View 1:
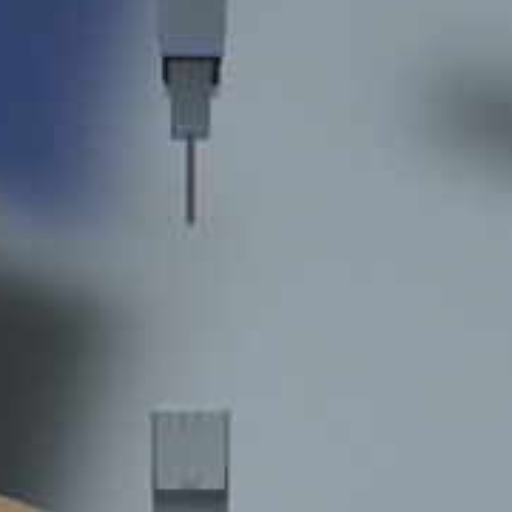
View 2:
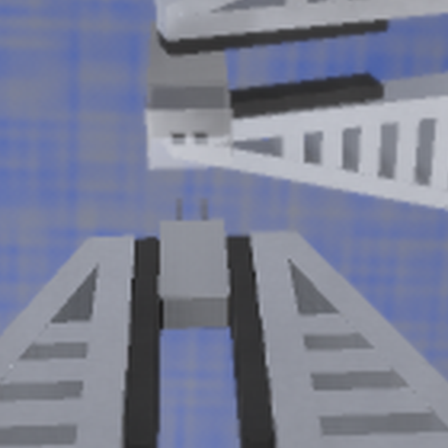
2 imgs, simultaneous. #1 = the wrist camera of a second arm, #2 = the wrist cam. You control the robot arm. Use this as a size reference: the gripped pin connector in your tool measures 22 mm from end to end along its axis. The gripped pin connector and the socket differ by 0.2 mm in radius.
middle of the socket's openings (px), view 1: [190, 407]
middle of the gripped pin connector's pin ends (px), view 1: [190, 223]
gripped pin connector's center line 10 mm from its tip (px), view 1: [190, 101]
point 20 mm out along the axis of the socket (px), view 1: [190, 180]
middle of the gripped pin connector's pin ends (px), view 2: [191, 201]
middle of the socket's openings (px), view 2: [189, 139]
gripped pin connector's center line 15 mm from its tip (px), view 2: [193, 274]
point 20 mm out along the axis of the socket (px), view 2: [192, 217]
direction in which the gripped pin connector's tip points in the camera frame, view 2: [-0.03, -0.53, 0.85]
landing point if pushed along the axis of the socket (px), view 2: [189, 139]
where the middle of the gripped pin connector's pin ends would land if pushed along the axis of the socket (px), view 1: [190, 407]
